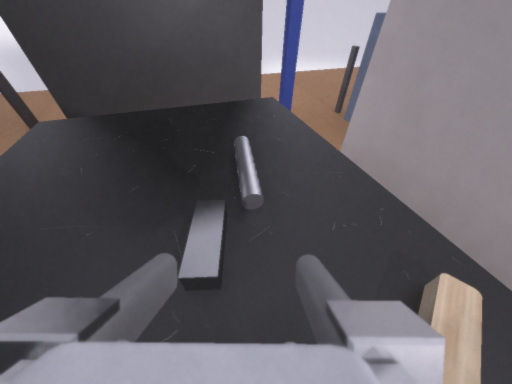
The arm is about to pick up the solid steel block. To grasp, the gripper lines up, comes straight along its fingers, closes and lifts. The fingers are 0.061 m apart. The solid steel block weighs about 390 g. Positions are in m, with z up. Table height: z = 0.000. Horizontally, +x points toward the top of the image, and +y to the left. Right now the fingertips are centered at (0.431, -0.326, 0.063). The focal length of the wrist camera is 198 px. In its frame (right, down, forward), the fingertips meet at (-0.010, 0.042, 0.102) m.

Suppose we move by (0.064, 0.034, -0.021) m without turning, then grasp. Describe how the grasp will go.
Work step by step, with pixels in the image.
Open fingertips: (165, 208) and (239, 209)
Their height above the table: 0.043 m
Way in: clear.
Between the pads: nothing. They close 0.015 m to the side of it.
Answer: The fingers miss it, and close on air.

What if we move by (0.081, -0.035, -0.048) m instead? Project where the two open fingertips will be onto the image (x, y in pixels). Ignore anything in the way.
(250, 215) and (312, 215)

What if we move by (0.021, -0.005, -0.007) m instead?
(197, 245) and (296, 246)

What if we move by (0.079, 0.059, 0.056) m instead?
(95, 106) and (194, 107)
